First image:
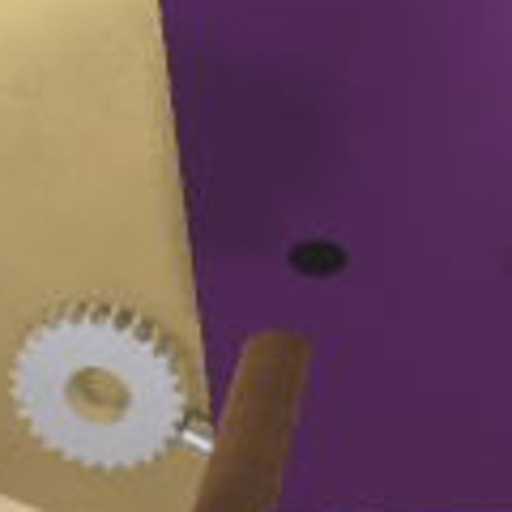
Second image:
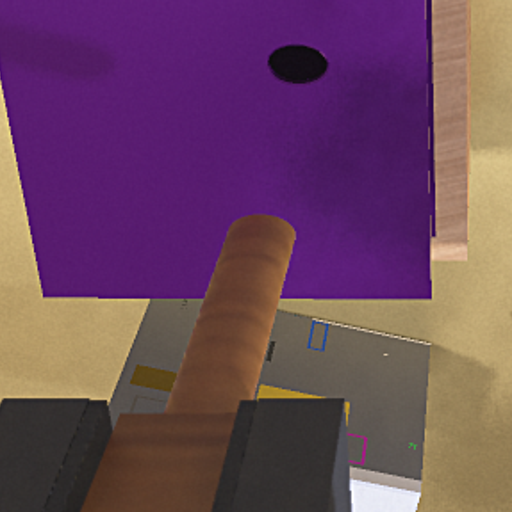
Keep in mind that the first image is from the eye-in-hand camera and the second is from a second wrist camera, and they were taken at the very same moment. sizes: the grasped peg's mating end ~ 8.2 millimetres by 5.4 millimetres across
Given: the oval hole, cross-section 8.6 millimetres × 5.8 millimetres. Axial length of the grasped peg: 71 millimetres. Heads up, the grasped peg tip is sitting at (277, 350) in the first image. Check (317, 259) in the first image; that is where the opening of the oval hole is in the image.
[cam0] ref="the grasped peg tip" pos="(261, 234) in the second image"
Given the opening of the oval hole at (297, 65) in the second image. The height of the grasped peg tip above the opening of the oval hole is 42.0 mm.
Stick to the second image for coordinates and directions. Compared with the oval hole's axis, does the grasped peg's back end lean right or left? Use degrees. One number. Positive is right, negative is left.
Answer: 0

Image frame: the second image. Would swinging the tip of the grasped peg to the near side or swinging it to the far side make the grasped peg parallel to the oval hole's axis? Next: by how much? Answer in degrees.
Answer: 2 deg to the near side

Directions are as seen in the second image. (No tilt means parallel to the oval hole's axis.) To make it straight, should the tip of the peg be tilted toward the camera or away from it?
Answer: The tip should be tilted 2° toward the camera.

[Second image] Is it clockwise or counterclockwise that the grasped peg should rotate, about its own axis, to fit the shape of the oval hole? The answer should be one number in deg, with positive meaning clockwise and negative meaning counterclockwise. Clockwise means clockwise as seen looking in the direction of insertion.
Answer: 0

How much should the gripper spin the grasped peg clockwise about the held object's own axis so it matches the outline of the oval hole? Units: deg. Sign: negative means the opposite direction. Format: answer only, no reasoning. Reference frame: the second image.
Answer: 0

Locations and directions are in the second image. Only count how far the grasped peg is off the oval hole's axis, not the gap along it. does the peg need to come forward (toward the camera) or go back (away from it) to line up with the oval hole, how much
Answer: forward, 5.5 mm
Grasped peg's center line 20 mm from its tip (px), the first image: (253, 436)
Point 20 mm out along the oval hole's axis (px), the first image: (301, 317)
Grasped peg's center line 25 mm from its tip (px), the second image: (230, 334)
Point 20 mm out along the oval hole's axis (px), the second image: (280, 119)
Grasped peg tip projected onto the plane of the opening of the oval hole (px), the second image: (299, 103)
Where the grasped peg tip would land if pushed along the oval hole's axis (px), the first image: (315, 221)
